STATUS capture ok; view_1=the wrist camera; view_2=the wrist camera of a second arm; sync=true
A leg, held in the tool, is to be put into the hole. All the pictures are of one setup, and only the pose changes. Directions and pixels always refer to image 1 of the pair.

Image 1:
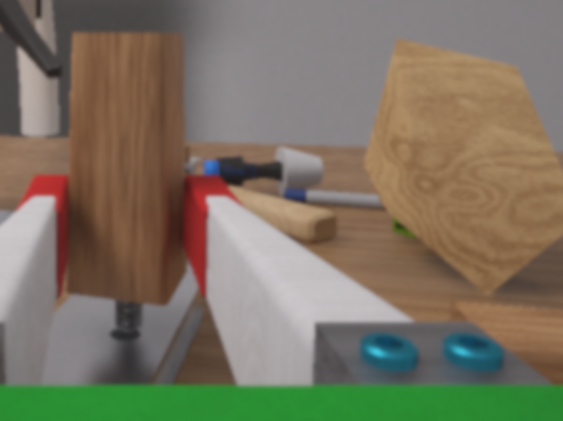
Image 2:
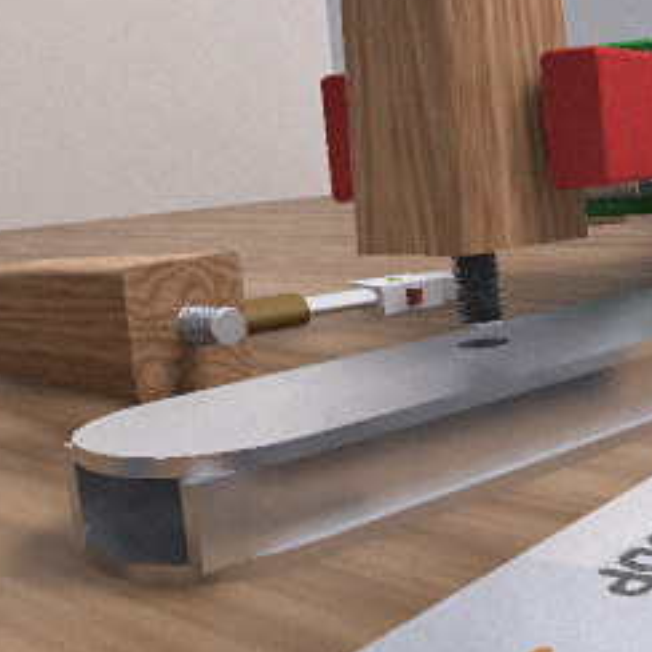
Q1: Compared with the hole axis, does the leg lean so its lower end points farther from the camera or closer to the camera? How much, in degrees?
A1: Farther, 0.9 degrees

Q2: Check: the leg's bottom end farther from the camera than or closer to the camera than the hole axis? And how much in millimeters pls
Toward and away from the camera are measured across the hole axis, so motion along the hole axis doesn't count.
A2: Closer, 1.1 mm

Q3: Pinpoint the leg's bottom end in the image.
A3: (128, 325)

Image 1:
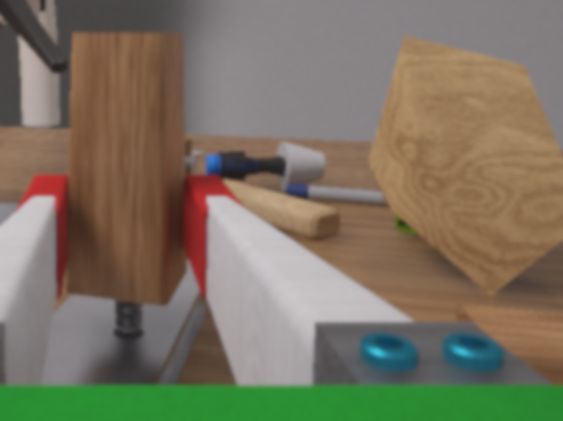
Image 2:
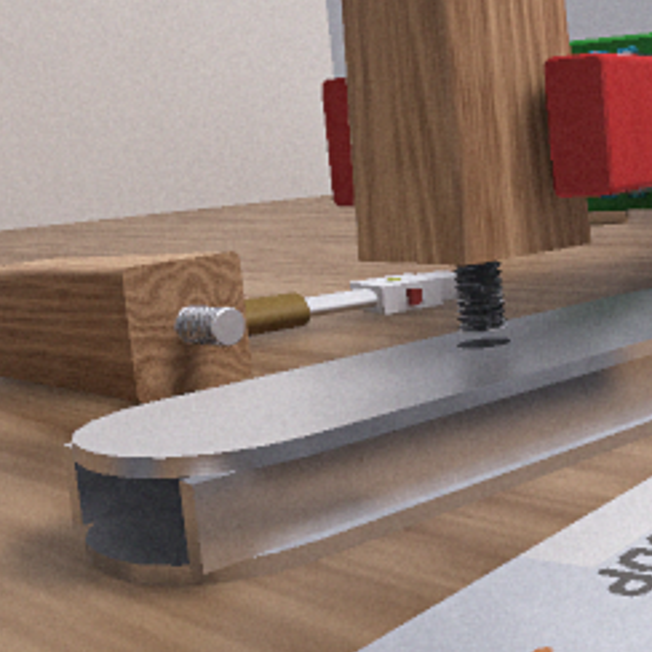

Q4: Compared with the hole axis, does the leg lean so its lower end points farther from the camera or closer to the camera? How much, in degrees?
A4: 0.0 degrees

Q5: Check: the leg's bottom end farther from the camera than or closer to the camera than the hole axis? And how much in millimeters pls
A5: 0.0 mm

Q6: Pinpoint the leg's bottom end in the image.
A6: (128, 325)
